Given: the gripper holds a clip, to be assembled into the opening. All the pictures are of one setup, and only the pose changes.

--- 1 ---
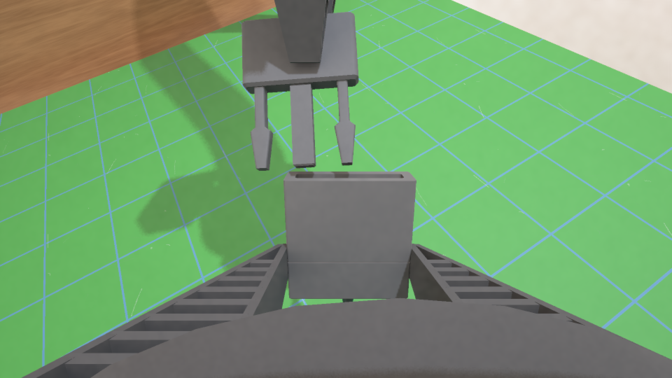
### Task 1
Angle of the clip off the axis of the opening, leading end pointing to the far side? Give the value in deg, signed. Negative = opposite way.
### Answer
-24

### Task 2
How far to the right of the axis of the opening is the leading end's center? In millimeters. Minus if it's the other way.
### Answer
-15

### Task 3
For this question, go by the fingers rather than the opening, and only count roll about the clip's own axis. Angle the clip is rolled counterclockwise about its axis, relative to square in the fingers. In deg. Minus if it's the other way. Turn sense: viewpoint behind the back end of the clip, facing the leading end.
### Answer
1

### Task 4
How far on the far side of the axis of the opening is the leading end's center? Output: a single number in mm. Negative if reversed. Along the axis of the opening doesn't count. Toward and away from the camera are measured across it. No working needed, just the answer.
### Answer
-1
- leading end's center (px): [304, 166]
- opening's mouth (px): [349, 175]
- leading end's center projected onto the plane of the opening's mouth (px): [305, 176]

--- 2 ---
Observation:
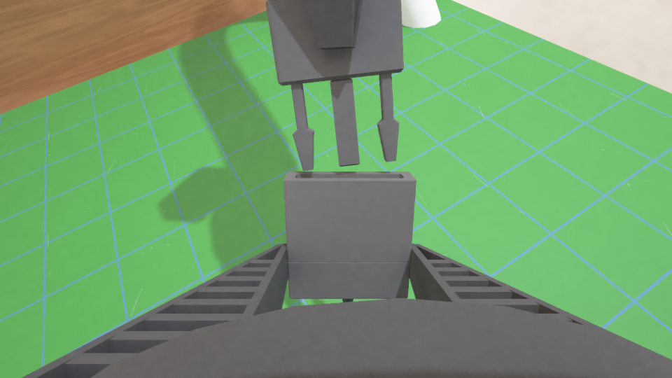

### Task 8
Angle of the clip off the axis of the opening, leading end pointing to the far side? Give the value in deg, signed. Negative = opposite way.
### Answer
1

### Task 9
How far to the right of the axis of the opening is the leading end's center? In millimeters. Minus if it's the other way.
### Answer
0

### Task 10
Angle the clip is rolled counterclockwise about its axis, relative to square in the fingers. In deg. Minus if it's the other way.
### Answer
23

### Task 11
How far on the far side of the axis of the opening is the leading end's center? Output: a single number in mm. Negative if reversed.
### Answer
3
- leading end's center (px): [349, 164]
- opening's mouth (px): [349, 175]
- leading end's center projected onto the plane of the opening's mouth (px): [349, 173]

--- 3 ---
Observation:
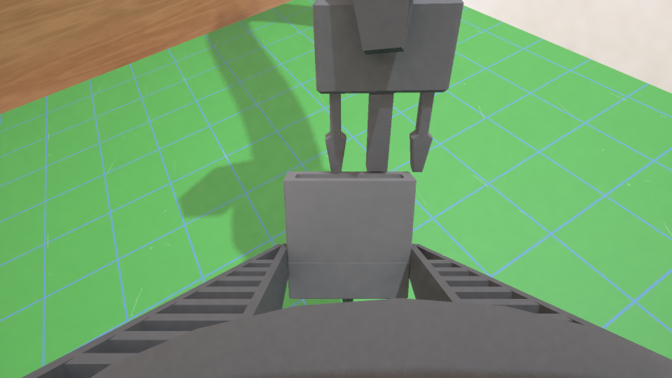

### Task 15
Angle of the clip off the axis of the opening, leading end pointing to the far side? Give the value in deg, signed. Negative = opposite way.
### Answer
17

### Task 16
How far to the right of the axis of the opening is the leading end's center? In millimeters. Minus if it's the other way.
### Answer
9

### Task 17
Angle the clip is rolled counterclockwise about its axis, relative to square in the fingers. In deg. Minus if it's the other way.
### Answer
21

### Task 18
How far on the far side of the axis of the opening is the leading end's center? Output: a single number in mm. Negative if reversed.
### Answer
6
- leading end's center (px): [376, 169]
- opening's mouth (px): [349, 175]
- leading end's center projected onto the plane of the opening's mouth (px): [376, 172]

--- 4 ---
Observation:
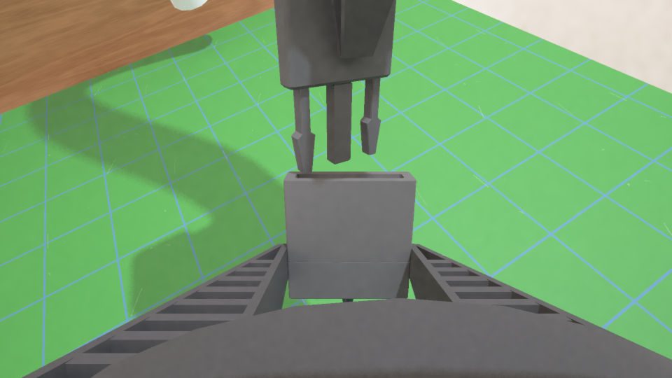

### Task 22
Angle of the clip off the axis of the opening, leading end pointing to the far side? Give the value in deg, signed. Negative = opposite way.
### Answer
12

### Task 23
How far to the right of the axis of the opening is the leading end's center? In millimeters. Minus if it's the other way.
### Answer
-4

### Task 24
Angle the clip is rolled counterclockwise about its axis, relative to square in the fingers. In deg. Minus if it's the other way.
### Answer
10

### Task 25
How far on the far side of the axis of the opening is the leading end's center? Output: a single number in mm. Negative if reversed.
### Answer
10
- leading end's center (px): [338, 160]
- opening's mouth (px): [349, 175]
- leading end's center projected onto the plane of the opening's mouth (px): [338, 169]

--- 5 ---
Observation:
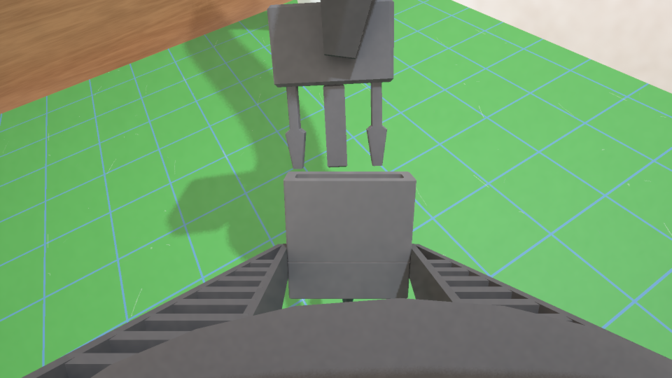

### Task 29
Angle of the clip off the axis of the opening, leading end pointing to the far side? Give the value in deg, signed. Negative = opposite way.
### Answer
0

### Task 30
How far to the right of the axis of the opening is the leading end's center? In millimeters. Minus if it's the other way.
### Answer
-4

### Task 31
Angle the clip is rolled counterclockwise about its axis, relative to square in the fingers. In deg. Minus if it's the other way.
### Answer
0

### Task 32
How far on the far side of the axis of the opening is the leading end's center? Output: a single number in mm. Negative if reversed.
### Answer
8
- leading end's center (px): [337, 166]
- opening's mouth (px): [349, 175]
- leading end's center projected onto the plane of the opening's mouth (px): [337, 170]

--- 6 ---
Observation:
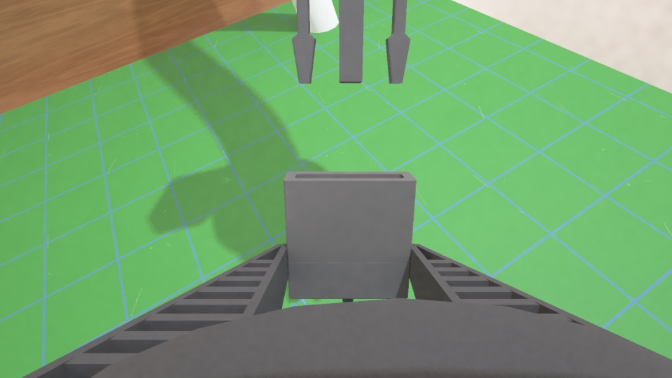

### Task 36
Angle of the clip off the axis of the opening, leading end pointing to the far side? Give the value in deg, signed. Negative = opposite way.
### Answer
0

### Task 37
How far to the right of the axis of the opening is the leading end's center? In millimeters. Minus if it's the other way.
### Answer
0

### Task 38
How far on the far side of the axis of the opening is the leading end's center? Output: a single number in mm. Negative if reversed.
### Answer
0
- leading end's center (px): [350, 83]
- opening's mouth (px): [349, 175]
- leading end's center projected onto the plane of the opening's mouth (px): [349, 175]

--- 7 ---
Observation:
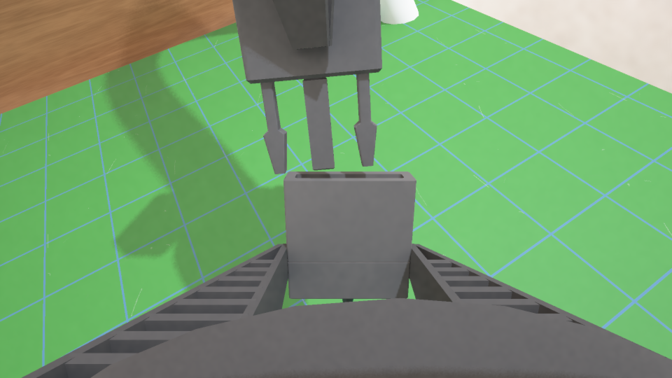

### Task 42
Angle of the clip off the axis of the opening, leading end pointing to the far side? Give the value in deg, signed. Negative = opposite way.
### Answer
4

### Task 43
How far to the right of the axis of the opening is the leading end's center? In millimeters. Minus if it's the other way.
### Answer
-8

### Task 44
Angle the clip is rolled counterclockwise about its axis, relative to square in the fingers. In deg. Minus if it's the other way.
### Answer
17

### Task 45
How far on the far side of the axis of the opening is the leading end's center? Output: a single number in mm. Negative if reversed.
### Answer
-3
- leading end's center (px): [324, 167]
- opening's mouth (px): [349, 175]
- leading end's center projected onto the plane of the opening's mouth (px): [324, 178]

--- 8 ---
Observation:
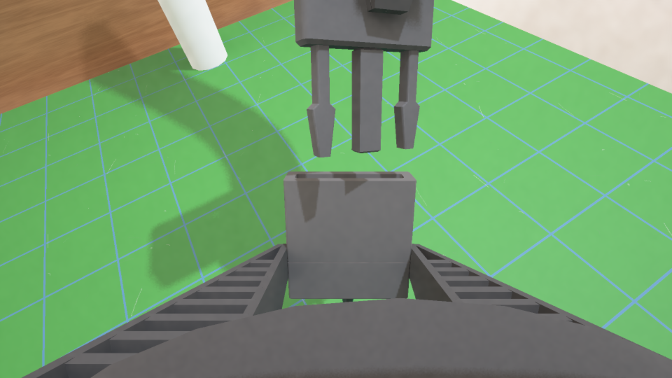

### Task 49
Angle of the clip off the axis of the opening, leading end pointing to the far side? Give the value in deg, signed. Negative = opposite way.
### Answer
-1

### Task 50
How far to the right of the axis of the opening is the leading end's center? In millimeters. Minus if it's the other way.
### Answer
5

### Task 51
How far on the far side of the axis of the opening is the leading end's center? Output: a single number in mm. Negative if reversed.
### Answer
-11
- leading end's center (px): [366, 151]
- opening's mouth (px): [349, 175]
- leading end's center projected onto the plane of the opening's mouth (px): [365, 185]
